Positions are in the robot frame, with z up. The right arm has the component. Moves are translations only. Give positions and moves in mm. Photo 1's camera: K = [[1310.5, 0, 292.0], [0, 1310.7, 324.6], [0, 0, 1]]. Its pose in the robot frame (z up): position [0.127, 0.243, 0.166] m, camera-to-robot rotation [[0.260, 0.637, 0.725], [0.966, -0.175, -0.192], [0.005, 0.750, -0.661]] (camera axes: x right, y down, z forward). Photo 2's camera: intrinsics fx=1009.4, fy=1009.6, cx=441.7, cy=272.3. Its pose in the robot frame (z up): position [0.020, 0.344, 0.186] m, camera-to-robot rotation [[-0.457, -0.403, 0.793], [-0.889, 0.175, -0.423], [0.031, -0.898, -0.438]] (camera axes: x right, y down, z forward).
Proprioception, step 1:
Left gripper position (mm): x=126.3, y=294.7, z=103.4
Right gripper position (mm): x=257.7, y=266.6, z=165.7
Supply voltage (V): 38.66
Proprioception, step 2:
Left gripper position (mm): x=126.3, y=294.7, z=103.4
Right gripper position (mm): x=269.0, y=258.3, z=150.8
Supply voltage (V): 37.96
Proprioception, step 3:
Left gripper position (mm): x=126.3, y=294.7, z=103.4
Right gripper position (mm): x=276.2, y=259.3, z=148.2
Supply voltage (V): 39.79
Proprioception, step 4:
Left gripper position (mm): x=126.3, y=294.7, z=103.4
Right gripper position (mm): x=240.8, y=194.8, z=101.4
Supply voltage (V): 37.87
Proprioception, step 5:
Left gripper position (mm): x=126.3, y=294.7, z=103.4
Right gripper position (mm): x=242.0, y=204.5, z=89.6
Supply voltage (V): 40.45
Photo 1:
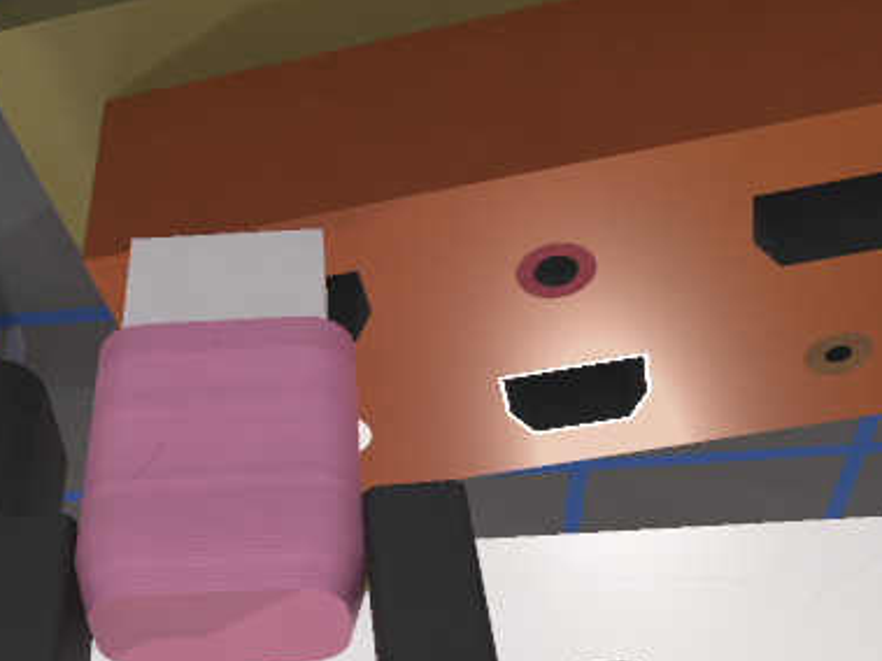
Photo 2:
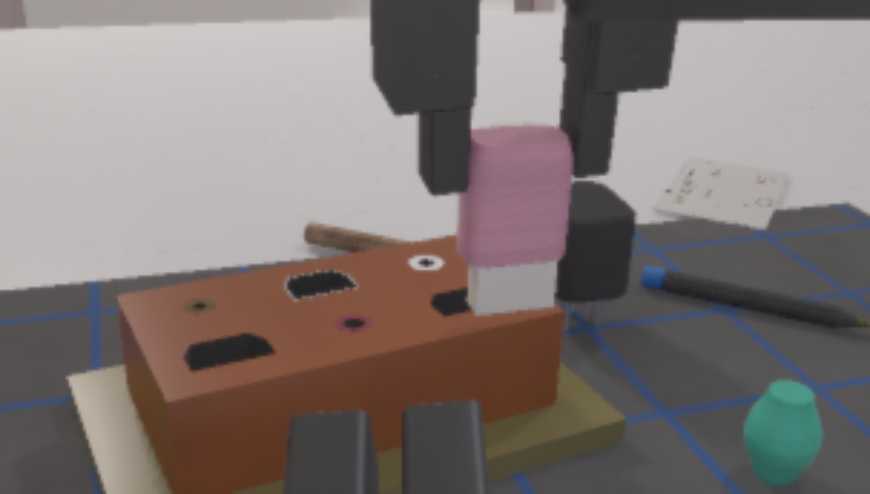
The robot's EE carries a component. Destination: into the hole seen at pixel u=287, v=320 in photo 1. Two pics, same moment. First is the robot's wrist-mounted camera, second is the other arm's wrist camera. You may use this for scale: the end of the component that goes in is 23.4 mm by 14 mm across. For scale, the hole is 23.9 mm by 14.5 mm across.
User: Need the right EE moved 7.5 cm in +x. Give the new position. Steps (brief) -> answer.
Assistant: Now at x=242.0, y=204.5, z=89.6
Move by x=75.0, y=0.0, z=0.0
x: 242.0 + 75.0 = 317.0
y: 204.5 + 0.0 = 204.5
z: 89.6 + 0.0 = 89.6
Answer: x=317.0, y=204.5, z=89.6
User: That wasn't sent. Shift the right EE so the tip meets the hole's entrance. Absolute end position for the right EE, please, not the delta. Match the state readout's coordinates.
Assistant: x=262.5, y=206.1, z=80.5
